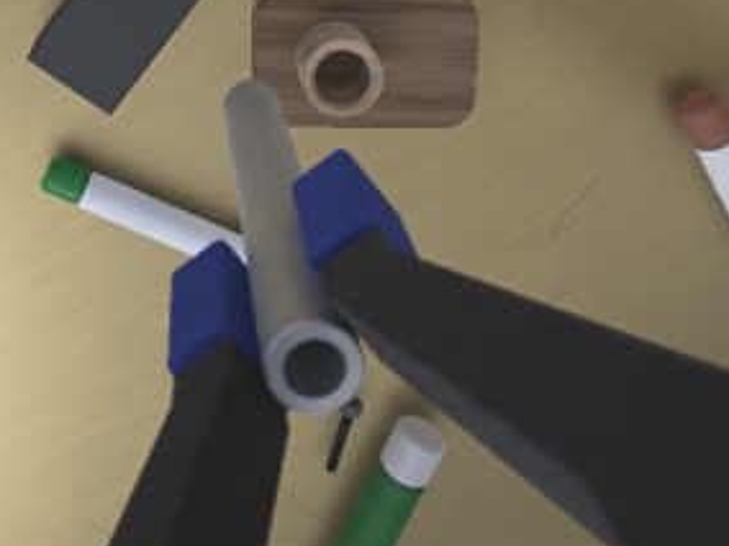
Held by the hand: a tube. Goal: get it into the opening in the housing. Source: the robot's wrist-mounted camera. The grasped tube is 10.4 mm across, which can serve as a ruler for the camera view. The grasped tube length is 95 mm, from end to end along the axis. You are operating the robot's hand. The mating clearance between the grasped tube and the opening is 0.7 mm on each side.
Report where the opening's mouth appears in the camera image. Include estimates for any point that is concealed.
(343, 78)
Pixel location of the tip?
(251, 106)
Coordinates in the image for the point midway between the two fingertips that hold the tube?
(285, 247)
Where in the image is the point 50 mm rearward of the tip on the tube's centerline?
(275, 206)
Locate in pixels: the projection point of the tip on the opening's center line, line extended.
(360, 114)
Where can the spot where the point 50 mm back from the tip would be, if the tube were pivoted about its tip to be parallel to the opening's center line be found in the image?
(266, 206)
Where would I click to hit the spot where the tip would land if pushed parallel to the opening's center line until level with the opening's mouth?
(245, 71)
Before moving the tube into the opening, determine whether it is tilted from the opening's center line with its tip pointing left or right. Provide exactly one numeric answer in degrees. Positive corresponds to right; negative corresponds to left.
-1
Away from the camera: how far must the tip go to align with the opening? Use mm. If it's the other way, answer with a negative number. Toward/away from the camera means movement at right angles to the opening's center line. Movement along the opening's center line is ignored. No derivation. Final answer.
7.8
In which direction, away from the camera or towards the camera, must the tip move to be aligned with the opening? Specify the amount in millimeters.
Away, 7.8 mm
